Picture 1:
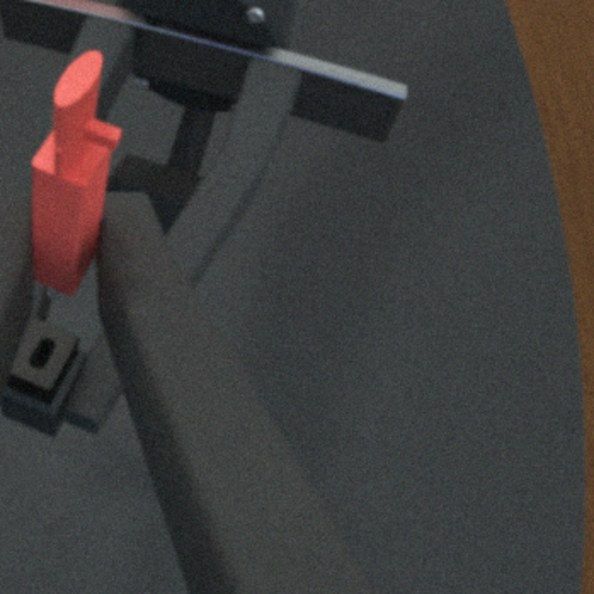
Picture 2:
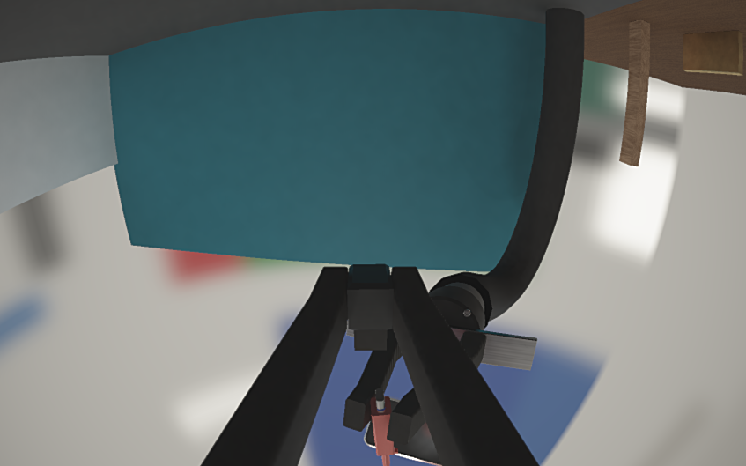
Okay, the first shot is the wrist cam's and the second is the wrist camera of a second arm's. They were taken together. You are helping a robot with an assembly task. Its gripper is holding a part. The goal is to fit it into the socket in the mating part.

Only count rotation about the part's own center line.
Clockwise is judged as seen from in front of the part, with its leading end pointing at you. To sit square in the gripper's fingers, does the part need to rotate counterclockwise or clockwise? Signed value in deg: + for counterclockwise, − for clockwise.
-26

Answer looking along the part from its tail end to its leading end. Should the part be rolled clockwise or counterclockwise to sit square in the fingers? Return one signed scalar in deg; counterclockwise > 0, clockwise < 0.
+26

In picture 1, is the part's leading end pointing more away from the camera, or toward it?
Away

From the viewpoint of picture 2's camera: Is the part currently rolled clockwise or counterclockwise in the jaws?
Counterclockwise
